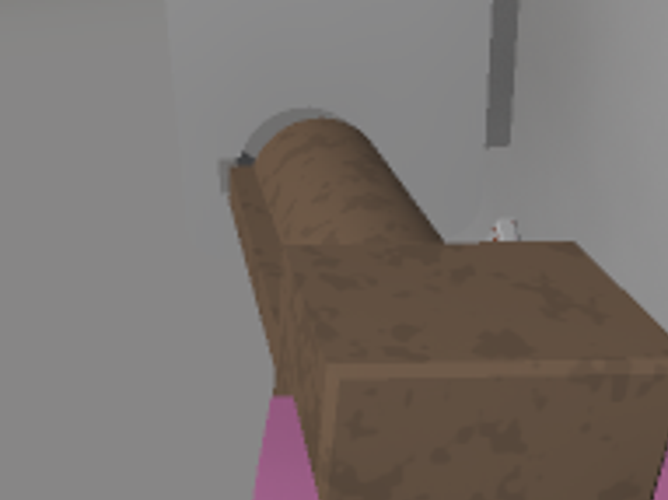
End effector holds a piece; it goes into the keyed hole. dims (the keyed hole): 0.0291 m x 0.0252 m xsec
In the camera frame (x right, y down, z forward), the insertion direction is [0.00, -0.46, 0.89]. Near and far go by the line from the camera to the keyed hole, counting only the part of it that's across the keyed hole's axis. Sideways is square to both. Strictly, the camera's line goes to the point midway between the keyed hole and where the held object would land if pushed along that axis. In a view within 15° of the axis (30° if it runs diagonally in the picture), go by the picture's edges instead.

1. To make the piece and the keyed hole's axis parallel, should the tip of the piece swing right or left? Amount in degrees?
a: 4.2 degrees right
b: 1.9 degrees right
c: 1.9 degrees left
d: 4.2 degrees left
b
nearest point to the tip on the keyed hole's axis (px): (313, 199)

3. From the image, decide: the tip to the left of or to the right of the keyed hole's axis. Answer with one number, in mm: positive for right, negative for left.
2

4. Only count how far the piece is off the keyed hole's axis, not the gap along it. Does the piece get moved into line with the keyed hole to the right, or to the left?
left
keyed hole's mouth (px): (301, 168)
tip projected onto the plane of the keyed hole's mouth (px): (303, 152)

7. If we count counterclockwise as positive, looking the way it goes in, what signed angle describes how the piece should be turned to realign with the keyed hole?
6.0°

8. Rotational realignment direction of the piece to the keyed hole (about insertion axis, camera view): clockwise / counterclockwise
counterclockwise

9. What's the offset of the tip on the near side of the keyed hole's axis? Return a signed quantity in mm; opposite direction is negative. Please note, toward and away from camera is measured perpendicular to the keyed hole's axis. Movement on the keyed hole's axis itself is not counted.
3

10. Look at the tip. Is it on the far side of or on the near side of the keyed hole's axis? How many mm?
3 mm to the near side
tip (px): (315, 182)
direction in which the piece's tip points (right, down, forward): [-0.03, -0.45, 0.89]
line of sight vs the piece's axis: 23.2 degrees
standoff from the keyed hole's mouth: 16 mm
